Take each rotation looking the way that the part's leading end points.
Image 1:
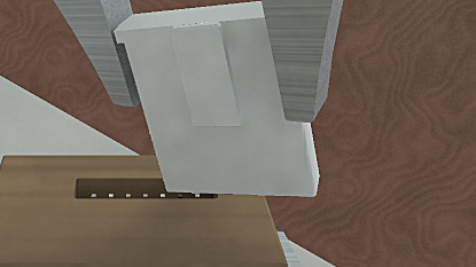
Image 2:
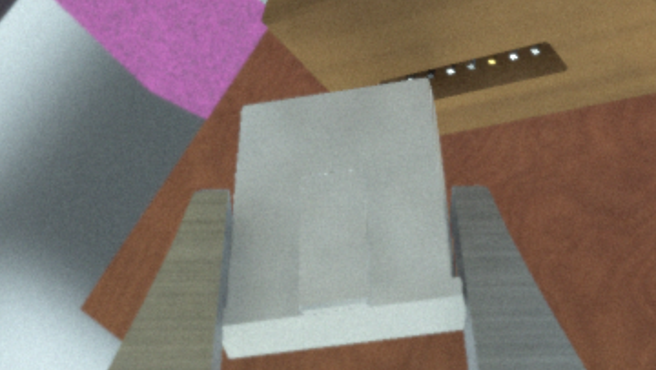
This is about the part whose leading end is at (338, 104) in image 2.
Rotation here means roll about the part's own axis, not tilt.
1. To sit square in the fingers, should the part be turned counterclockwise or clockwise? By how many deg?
clockwise, 11°
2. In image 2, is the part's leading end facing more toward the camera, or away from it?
away
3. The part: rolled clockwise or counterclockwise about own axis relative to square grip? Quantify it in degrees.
counterclockwise, 11°
